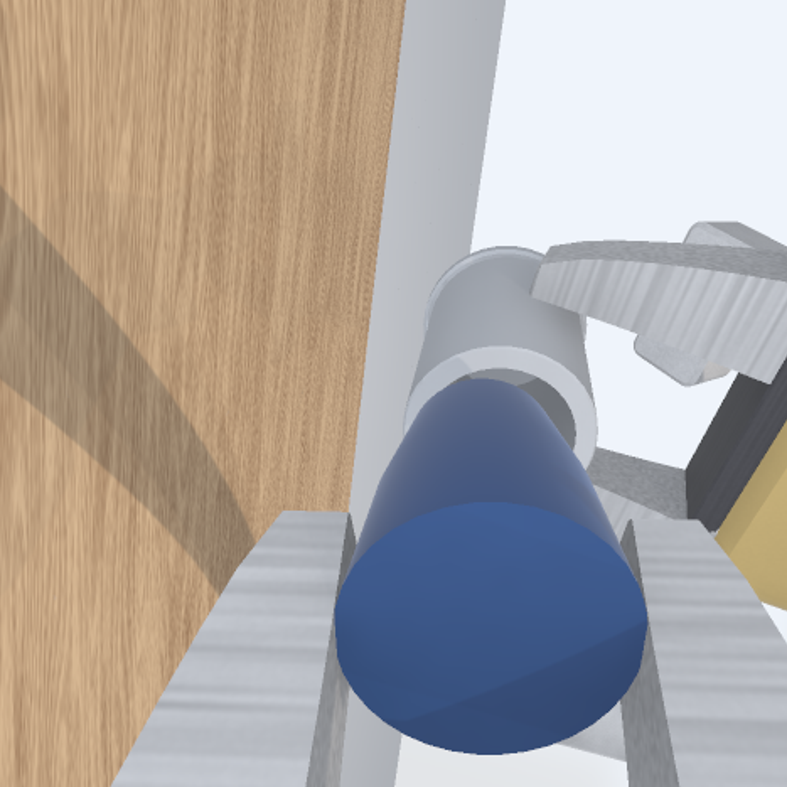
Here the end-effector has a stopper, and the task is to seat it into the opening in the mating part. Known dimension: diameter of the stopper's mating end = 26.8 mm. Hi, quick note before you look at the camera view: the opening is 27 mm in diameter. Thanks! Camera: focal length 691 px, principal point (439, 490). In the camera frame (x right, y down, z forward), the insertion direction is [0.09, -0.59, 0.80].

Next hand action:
Swing the stopper's back end 3° left and 10° to the far side, pivoting on its leading end. Move the stopper 2.7 mm right and 9.2 mm to the far side. Then push it straight in.
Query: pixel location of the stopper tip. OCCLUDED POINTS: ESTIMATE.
(481, 449)
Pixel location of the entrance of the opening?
(498, 437)
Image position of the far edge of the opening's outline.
(494, 497)
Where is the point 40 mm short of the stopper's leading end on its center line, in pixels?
(487, 610)
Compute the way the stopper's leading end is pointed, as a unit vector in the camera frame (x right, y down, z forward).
[0.04, -0.44, 0.90]
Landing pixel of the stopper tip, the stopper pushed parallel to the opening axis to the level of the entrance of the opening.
(486, 390)
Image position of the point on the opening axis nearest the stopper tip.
(495, 499)
